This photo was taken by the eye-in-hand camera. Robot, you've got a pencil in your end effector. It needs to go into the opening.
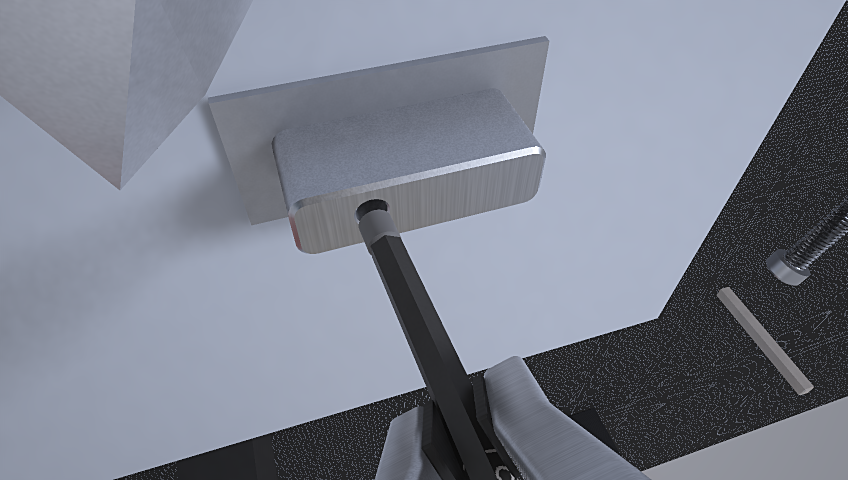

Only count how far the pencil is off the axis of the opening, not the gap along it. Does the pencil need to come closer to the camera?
No.

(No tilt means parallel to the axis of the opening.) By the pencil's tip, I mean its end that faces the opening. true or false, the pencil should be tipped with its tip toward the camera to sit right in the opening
true

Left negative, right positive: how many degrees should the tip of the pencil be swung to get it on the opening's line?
3°

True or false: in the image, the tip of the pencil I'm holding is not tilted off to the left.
False
